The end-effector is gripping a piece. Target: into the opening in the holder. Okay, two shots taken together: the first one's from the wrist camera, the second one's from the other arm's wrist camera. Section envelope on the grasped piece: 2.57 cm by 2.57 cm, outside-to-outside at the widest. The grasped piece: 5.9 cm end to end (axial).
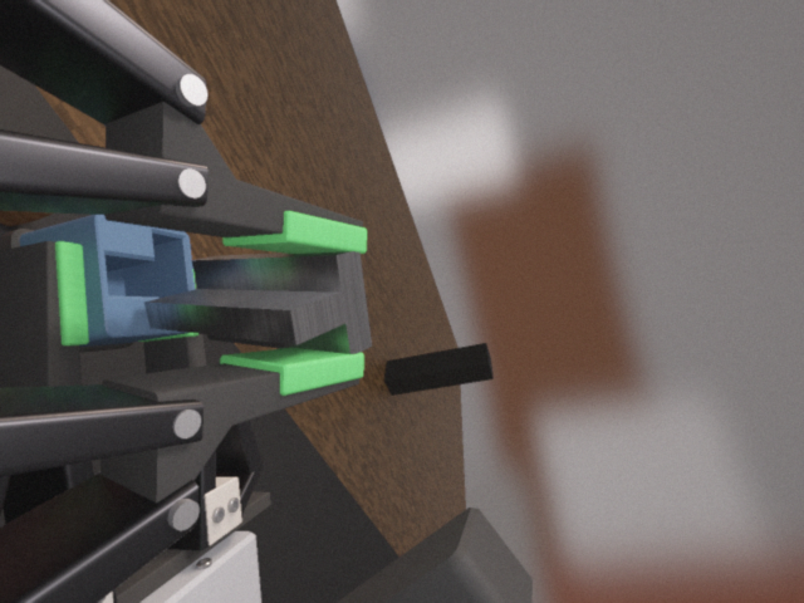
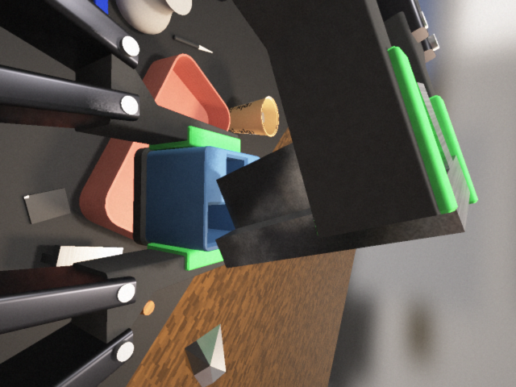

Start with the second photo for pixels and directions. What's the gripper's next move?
Swing the piece's tail end 15.8° toward the bottom of the picture and 11.8° away from the viewer, pivoting on its leading end. Twist it 14.2° clockwise, as seen from its tail end. Shift the piece 5 mm toward the top of the picture and 9 mm away from the viewer. Then slide it straight in.

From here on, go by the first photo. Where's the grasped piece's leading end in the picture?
[188, 303]

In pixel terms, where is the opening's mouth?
[153, 278]

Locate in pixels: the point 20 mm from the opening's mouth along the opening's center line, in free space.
[208, 266]

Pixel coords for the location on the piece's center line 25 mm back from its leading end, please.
[240, 306]

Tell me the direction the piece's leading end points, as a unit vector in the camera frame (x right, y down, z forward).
[-0.84, -0.03, 0.54]

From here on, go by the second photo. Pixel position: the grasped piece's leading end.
[238, 214]

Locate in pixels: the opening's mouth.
[236, 198]

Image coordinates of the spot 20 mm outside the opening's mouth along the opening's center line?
[286, 200]

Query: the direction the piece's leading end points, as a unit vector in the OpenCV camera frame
[-0.71, 0.27, 0.65]

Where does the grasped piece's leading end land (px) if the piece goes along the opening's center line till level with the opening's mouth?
[221, 212]

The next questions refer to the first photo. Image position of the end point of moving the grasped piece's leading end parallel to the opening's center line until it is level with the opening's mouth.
[169, 307]
